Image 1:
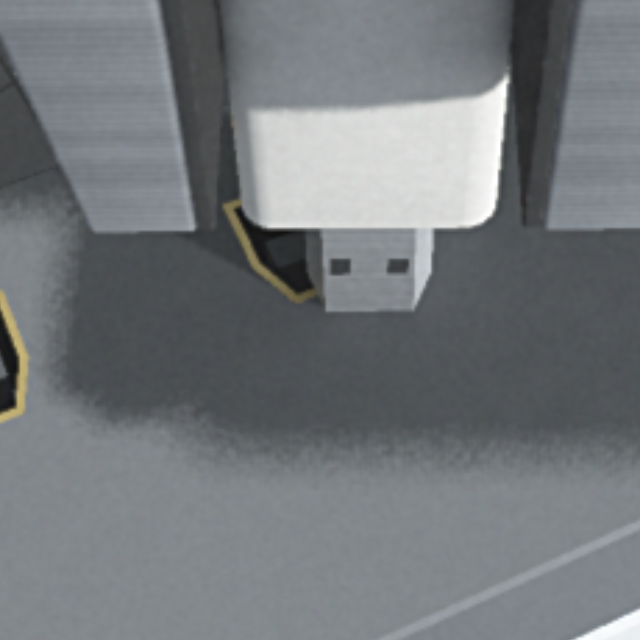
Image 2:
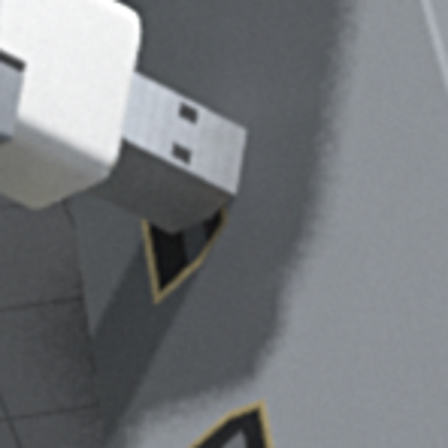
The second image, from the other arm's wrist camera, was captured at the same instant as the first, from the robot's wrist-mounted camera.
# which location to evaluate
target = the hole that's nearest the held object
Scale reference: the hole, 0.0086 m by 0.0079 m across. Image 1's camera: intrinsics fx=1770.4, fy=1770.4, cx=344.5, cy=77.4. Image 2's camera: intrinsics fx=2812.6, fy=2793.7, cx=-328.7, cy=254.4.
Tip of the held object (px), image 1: (369, 263)
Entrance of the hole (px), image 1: (315, 231)
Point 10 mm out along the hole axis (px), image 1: (311, 145)
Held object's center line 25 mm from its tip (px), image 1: (367, 22)
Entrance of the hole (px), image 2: (185, 226)
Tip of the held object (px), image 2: (212, 176)
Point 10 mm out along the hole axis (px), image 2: (83, 175)
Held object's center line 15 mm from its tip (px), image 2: (57, 98)
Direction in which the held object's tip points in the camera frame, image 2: [0.84, 0.38, 0.37]
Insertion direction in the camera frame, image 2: [0.84, 0.39, 0.37]
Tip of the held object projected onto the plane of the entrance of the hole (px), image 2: (213, 177)
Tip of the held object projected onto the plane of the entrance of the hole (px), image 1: (369, 264)
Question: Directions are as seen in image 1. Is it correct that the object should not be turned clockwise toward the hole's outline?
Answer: Yes
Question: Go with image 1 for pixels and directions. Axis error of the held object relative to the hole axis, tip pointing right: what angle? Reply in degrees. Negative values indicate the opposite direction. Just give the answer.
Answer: 0
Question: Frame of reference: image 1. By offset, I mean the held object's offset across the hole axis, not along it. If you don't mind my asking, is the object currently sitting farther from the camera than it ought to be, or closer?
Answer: closer
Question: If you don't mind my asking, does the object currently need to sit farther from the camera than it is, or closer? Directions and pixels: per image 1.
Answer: farther
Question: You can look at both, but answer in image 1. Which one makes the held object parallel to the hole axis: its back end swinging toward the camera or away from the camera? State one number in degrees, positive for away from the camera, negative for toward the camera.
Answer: 0
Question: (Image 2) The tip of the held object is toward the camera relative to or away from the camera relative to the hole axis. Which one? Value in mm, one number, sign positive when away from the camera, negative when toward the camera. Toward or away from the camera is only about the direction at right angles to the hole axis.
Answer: -0.3
